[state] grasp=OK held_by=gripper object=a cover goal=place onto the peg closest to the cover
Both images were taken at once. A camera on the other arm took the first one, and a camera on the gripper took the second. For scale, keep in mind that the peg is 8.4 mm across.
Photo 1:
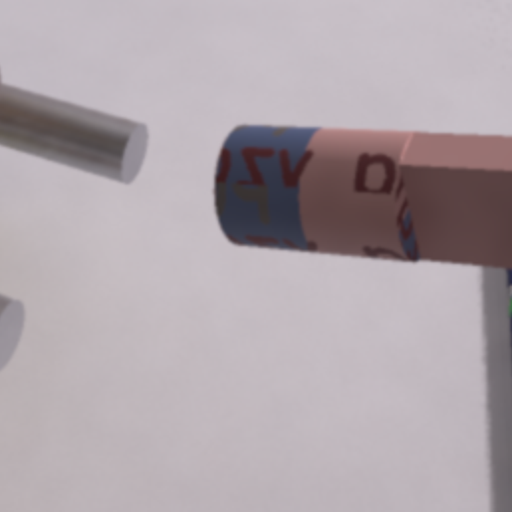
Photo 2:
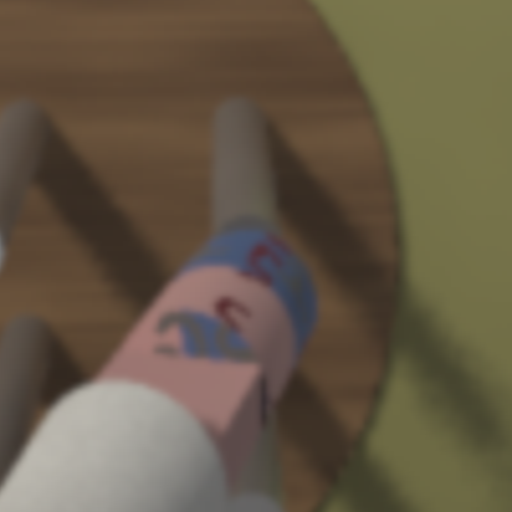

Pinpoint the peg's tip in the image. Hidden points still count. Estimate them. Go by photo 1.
(135, 153)
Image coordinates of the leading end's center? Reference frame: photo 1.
(239, 184)
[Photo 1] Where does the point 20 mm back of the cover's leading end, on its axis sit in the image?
(392, 194)
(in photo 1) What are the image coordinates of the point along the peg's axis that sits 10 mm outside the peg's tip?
(205, 174)
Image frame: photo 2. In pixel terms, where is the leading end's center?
(250, 297)
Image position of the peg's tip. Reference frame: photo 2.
(248, 249)
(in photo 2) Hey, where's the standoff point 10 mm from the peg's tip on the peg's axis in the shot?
(250, 280)
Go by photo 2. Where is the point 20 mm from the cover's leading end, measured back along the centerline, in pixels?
(199, 375)
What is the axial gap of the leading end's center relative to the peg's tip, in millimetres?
15
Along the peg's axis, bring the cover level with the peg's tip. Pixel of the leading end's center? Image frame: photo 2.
(247, 249)
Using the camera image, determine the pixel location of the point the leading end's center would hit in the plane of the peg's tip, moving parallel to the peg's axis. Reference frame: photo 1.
(135, 153)
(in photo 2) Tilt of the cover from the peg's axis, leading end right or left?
right
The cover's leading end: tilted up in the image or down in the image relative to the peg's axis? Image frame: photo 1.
down
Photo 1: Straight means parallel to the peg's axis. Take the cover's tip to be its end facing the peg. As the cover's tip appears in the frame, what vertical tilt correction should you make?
Tip tilted up
